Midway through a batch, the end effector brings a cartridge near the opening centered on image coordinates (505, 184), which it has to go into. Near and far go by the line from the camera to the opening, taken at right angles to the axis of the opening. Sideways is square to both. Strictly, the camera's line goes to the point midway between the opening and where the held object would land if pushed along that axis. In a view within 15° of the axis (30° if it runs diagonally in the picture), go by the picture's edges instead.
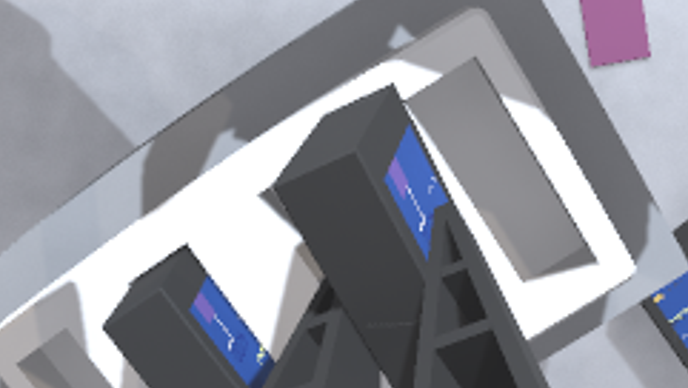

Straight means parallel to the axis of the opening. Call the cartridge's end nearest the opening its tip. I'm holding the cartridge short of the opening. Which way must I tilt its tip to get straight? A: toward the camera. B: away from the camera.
B

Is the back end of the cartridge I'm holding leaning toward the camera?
No.
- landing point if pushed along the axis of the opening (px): (415, 201)

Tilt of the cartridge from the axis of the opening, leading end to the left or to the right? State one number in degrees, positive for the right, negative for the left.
13

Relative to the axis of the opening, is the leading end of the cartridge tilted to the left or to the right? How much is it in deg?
13° right
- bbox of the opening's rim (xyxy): [403, 55, 599, 304]

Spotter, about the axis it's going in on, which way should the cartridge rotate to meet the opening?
Counterclockwise

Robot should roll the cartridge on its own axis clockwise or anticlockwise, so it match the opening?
anticlockwise
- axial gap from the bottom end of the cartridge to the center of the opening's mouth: 6.4 mm
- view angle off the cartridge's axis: 25°
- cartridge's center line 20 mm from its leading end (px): (404, 249)
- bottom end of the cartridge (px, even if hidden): (417, 209)

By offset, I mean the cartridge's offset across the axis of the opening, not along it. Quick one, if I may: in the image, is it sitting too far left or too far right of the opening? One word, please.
left

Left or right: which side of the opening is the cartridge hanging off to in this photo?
left
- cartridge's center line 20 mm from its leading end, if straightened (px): (422, 235)
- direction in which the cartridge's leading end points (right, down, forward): [0.03, -0.44, 0.90]
